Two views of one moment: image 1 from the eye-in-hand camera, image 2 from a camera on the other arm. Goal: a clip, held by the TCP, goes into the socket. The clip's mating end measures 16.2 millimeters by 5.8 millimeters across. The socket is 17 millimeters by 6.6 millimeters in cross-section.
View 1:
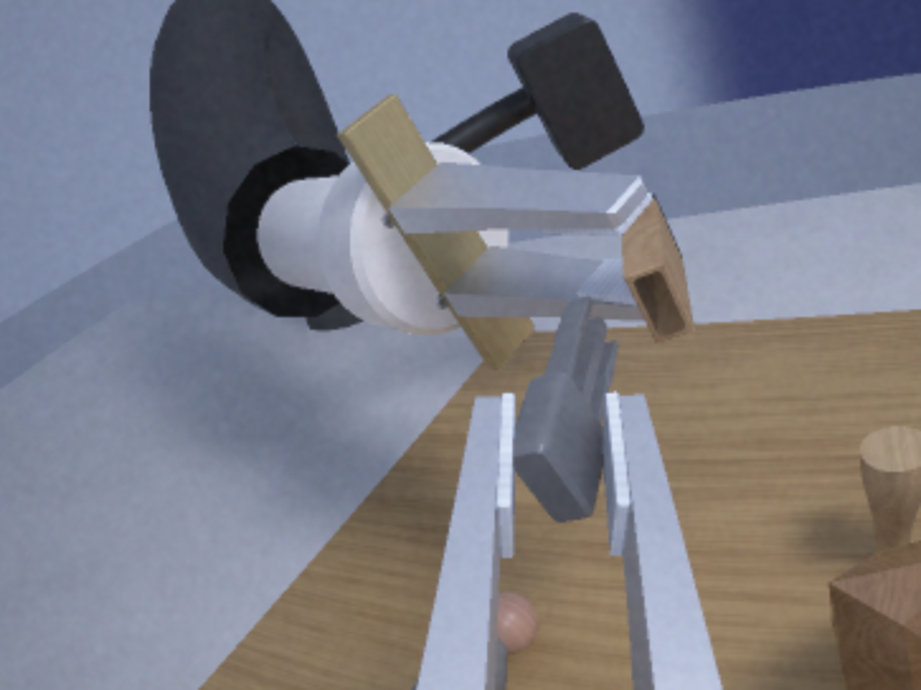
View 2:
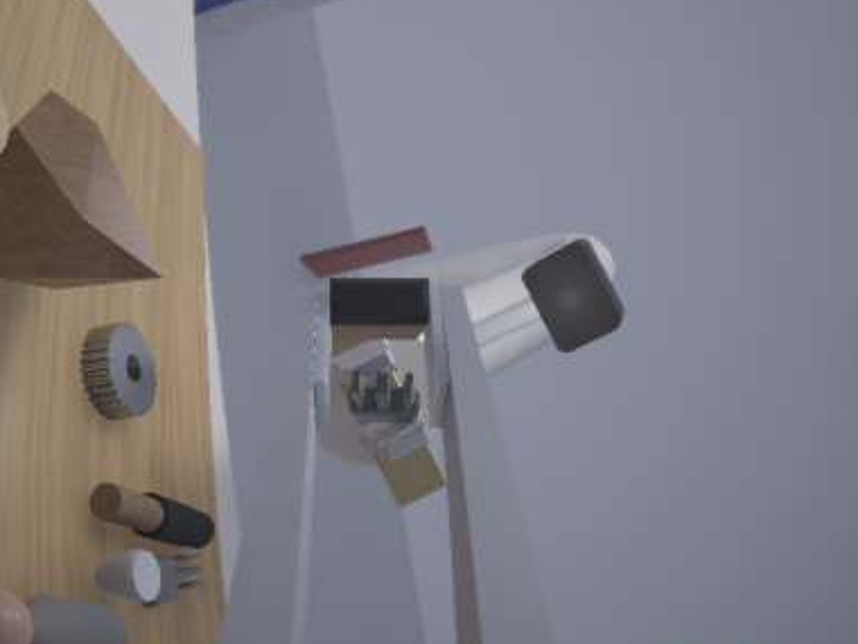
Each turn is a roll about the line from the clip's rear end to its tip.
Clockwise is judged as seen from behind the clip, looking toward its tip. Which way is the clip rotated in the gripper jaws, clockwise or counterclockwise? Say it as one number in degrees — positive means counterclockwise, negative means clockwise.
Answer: +29
